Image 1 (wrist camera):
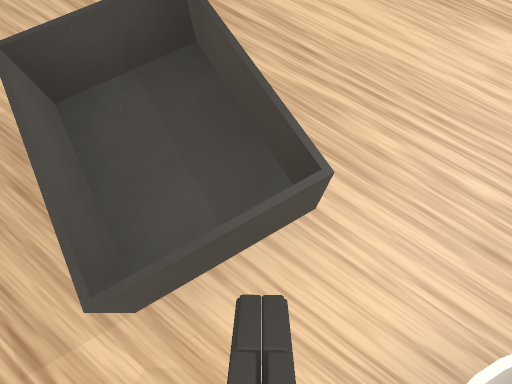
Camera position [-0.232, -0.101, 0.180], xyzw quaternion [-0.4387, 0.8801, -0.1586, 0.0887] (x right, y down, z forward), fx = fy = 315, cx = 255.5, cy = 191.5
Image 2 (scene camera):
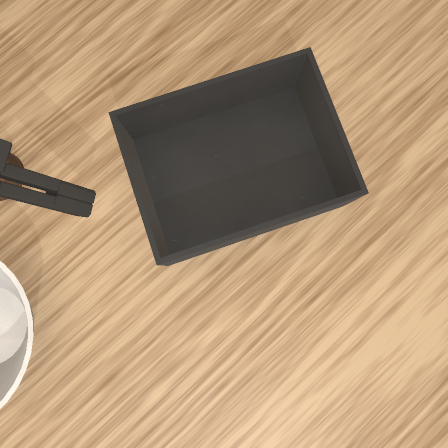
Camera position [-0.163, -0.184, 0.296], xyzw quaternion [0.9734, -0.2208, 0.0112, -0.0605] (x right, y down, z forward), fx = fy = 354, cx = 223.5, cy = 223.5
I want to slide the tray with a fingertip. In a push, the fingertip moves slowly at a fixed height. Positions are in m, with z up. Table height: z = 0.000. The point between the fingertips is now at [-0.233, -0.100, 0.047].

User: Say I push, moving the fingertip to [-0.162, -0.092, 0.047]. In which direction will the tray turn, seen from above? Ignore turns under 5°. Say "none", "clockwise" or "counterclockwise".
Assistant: clockwise

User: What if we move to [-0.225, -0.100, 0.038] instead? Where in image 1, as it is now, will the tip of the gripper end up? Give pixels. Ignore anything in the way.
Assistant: [250, 301]

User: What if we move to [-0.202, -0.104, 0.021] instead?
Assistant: [230, 257]

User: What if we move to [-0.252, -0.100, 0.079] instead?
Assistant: [301, 376]

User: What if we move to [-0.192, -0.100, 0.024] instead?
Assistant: [211, 245]

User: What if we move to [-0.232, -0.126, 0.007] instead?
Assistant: [298, 283]
